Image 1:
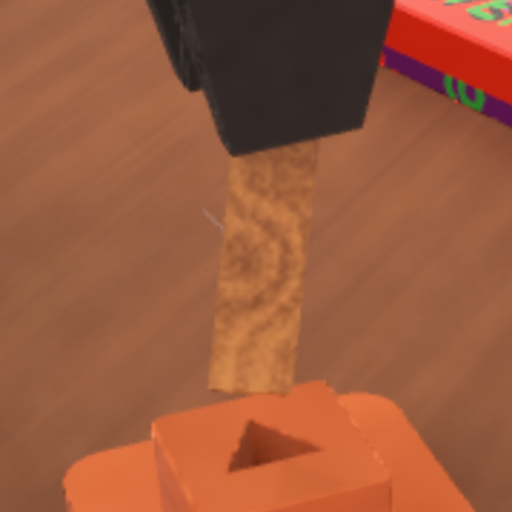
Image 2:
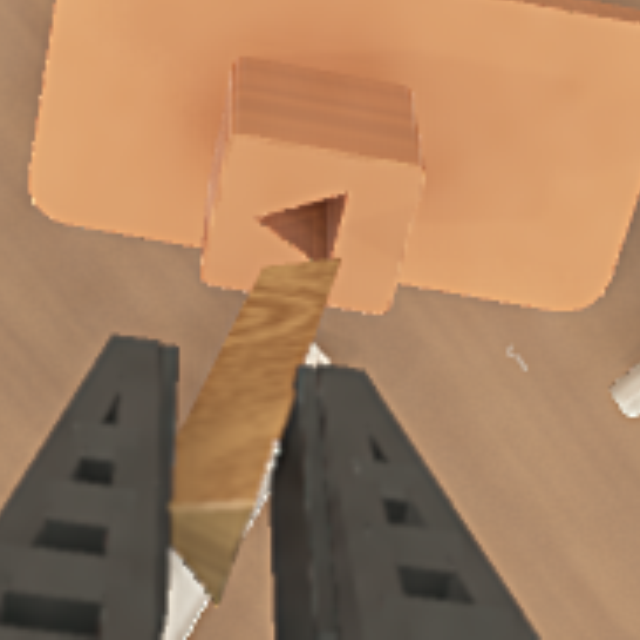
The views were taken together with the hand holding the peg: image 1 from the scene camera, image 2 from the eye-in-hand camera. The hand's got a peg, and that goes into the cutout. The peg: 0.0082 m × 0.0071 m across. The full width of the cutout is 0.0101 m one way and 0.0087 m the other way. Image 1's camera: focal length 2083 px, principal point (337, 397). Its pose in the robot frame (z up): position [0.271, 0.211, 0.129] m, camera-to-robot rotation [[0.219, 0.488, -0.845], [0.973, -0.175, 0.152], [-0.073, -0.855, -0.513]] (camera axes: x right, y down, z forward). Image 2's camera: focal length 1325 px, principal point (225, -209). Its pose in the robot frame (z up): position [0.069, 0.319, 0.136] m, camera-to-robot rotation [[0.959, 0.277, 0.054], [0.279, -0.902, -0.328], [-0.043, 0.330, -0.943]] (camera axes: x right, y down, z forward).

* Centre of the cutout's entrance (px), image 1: (266, 446)
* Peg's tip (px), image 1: (245, 388)
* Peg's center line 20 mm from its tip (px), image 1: (266, 184)
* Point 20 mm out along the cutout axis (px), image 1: (247, 266)
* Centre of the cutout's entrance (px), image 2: (310, 228)
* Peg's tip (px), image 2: (307, 284)
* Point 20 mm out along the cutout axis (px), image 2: (314, 370)
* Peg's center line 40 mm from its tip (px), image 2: (219, 501)
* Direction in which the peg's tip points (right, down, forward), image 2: [0.22, -0.02, 0.98]
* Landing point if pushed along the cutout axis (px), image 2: (306, 239)
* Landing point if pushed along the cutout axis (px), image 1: (252, 448)
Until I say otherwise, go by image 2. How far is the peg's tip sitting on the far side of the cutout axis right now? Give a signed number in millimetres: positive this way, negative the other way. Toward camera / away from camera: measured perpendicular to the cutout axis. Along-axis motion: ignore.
1.4
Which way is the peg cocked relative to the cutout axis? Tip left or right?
Right
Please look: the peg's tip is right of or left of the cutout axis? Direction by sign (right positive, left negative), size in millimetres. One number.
-0.5
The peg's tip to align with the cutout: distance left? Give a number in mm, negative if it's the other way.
-0.5
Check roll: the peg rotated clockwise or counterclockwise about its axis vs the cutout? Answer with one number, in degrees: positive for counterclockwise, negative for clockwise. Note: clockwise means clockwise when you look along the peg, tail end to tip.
-7
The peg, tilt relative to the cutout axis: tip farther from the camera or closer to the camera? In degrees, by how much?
Farther, 18 degrees
